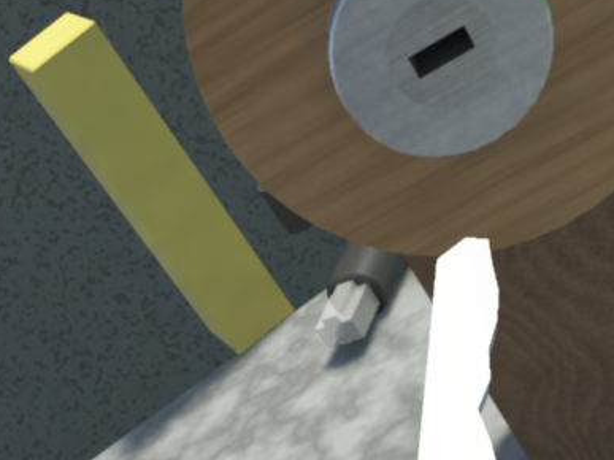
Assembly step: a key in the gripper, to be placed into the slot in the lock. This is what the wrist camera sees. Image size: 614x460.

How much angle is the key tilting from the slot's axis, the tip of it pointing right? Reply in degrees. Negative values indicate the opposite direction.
12

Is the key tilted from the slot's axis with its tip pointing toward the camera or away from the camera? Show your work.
Tip at (475, 248)
20 mm back along its center line: (463, 414)
If it were straight, that would be at (502, 363)
The difference has a component of 45.4 px away from the camera
At about 10.35 px/mm, that's 45.4 / 10.35 = 4.4 mm
Its tail end leans asin(4.4 / 20) = 13° that way, so its tip points toward the camera
Answer: toward

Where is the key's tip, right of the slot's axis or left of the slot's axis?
left

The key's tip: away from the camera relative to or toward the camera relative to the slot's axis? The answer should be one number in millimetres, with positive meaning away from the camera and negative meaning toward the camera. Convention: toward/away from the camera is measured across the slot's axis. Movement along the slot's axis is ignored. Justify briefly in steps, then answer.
Tip at (475, 248), slot at (441, 52)
Gap along the axis ≈ 41.9 mm
Pushed straight in, it lands at (436, 78)
Its miss has a component of 23.9 px away from the camera
Scale that way ≈ 8.7 px/mm
Offset = 23.9 / 8.7 = 2.7 mm
Answer: 2.7

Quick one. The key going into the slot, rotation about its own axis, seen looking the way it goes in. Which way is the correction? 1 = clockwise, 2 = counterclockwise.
2

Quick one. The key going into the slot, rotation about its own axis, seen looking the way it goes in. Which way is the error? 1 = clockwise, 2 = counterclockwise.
1
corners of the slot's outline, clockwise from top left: (407, 57), (464, 24), (475, 46), (419, 79)
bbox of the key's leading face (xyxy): [464, 238, 487, 258]
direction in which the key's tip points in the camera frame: [0.10, -0.81, 0.58]
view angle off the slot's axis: 20°
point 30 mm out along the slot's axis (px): (468, 163)
